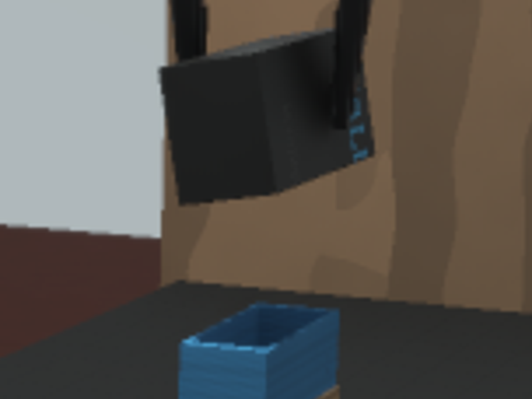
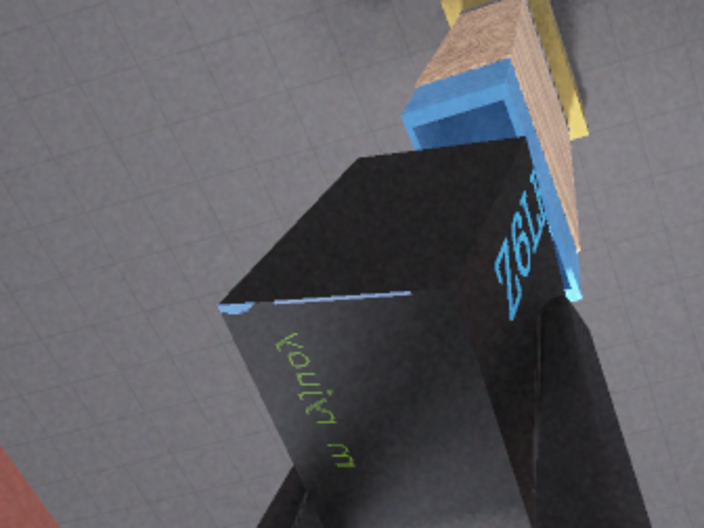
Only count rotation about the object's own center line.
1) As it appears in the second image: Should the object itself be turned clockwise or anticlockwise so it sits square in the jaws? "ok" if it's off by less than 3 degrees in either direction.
anticlockwise
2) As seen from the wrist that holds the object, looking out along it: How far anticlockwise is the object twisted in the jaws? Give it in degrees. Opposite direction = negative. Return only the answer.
-19
